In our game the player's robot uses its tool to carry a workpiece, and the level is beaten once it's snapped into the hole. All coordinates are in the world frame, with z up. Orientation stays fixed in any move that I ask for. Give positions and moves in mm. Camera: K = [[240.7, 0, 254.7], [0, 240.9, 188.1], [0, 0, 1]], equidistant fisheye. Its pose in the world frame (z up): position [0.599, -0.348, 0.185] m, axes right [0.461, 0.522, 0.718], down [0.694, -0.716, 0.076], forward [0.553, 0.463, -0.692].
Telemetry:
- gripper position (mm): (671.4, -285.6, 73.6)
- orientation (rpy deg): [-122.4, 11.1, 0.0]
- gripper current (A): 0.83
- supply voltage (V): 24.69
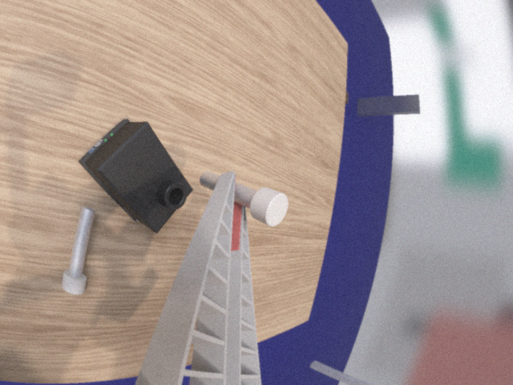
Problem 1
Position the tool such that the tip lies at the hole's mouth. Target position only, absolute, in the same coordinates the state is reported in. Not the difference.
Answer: (664.4, -308.9, 73.0)
